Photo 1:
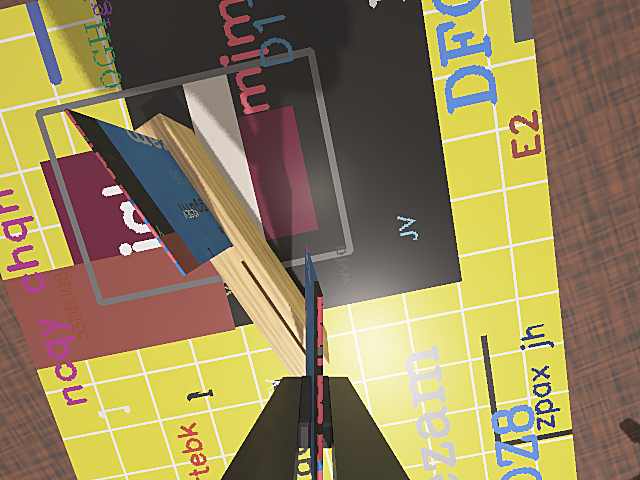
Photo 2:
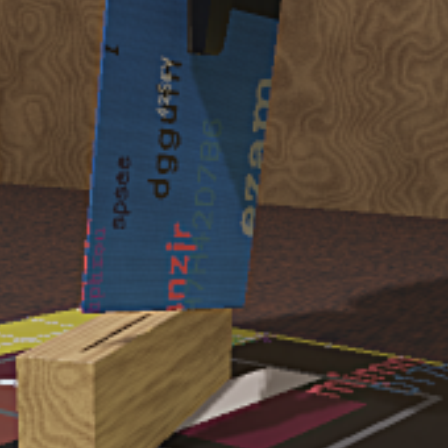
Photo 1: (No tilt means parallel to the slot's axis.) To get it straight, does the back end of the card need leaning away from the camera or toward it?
Away from the camera

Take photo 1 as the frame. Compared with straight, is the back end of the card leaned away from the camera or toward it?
Toward the camera

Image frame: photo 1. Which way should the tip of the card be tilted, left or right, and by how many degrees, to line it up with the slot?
Right, 2 degrees

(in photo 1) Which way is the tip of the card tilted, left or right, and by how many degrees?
Left, 2 degrees

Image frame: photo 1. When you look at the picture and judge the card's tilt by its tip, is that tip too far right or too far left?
The tip is too far left.

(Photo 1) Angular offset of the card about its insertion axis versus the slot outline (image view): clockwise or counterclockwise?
clockwise

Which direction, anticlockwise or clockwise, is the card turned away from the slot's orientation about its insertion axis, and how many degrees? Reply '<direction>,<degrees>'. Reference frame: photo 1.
clockwise,33

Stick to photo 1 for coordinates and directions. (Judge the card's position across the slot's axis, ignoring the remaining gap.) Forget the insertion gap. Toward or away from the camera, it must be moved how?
Away from the camera

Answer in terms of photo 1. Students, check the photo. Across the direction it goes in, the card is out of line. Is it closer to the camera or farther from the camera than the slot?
Closer

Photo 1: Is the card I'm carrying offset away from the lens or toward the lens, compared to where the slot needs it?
It's offset toward the lens.

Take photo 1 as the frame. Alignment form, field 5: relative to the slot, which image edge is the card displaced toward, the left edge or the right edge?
Right edge

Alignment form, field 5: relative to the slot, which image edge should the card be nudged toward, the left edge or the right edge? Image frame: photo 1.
Left edge

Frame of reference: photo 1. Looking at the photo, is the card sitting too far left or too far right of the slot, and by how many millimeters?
Too far right, 13.4 mm
